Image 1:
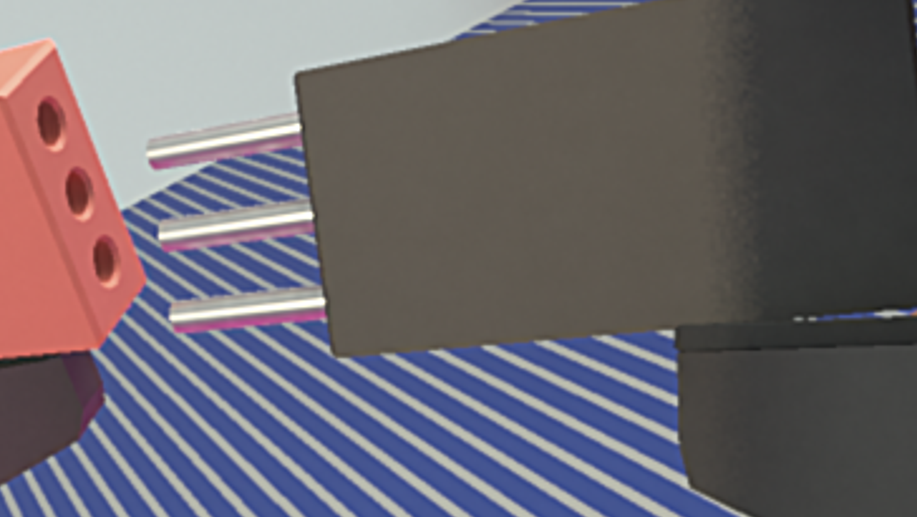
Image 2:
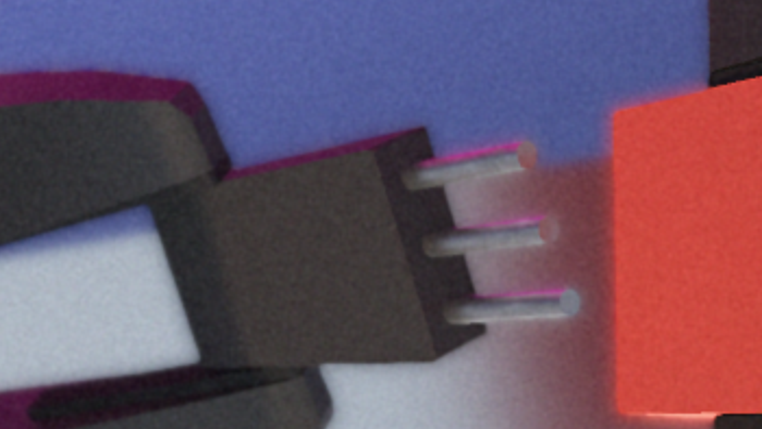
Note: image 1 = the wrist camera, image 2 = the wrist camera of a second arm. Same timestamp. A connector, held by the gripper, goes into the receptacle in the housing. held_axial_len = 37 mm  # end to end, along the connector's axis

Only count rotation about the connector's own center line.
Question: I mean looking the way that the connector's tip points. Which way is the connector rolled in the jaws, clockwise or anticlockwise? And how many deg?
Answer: 10 degrees anticlockwise

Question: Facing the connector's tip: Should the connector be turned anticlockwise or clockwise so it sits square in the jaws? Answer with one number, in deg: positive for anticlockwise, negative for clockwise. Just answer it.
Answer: 10

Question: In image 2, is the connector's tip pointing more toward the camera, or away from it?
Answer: toward

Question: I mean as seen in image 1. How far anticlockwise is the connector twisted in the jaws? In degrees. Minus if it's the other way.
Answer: 10
